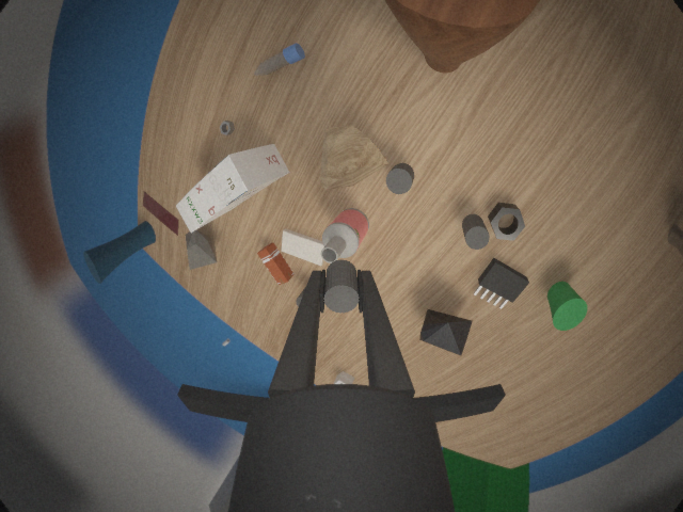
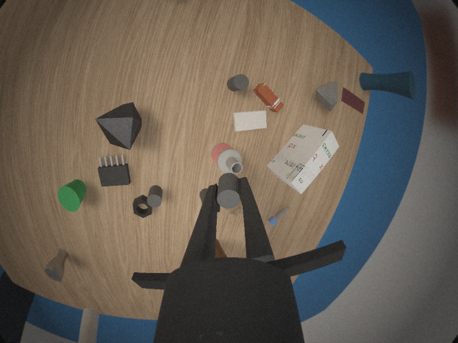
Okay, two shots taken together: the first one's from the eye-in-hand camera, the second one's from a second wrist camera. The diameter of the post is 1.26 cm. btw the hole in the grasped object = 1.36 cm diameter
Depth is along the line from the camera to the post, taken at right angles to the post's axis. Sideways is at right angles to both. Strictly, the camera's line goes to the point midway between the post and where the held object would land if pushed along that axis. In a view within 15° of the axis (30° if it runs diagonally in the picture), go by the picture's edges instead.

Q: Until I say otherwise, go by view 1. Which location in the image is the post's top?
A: (329, 255)
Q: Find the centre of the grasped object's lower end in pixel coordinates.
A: (341, 272)
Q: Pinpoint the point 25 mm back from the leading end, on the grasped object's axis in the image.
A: (341, 297)
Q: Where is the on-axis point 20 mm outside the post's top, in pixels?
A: (317, 270)
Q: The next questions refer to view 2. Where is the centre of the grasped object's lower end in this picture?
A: (228, 181)
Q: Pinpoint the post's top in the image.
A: (236, 168)
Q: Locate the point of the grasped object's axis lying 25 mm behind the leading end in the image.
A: (228, 198)
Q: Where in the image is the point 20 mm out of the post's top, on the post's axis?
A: (244, 175)
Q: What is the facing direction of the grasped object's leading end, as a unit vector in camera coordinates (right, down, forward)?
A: [0.00, -0.47, 0.88]
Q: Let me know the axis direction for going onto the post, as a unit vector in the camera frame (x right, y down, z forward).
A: [-0.30, -0.35, 0.89]
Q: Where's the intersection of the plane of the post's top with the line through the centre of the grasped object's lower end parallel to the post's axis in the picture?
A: (223, 174)
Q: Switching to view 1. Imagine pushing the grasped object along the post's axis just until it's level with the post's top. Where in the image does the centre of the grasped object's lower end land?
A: (350, 258)
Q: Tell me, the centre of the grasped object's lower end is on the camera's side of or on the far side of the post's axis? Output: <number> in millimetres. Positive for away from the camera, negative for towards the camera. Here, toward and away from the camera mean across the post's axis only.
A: -8
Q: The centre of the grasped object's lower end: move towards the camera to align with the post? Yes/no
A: no
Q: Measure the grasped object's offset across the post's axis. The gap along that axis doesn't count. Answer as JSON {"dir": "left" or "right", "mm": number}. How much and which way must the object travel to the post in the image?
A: {"dir": "left", "mm": 13}
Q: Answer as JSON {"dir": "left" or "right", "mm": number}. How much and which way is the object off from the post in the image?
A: {"dir": "right", "mm": 13}
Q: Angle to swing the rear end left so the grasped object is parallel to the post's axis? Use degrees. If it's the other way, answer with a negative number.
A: 15.2
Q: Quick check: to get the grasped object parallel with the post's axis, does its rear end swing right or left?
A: left
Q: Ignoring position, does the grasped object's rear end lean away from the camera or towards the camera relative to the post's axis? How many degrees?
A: towards, 10.7°
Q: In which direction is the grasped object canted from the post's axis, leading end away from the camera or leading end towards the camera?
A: away
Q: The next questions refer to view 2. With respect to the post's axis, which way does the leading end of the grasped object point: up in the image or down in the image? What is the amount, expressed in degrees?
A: up, 6.8°
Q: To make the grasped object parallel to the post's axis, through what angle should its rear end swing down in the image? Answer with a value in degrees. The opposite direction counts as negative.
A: -6.8
